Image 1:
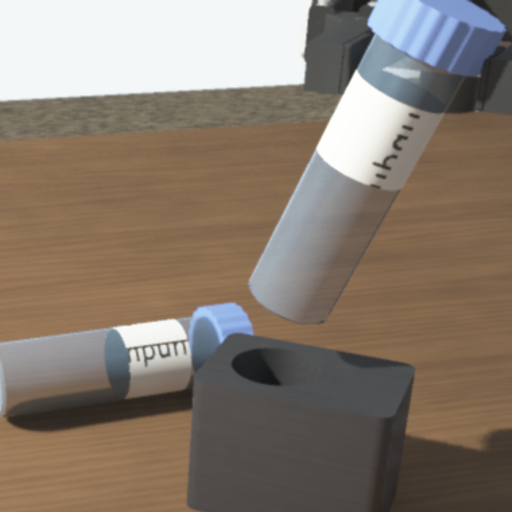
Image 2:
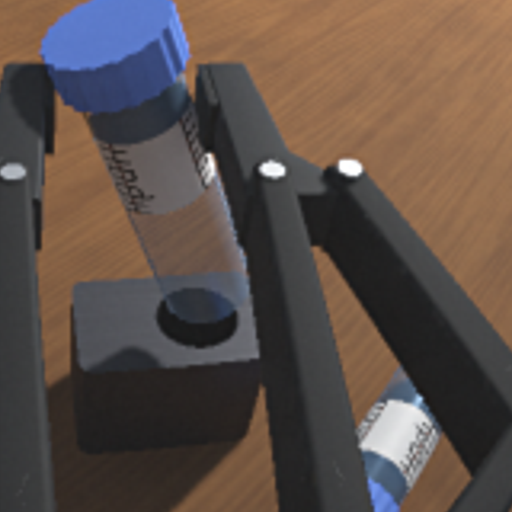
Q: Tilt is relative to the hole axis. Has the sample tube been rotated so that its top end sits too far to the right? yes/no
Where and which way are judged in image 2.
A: no
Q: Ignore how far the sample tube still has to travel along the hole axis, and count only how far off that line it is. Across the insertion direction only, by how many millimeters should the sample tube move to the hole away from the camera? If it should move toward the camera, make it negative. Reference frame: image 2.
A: +6.1 mm
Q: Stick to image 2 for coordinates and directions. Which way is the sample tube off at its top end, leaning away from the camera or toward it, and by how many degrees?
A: Toward the camera, 8°
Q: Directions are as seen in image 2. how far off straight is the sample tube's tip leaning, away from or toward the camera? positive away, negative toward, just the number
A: +8°
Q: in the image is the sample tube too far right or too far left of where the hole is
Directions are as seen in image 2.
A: too far right
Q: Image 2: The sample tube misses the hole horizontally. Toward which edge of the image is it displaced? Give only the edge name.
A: right
